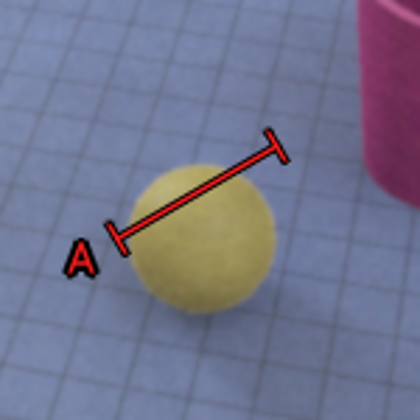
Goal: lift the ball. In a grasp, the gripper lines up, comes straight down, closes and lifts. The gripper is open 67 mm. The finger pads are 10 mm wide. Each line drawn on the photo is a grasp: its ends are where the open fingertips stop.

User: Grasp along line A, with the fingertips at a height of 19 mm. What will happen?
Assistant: A finger hits the ball on the way in.
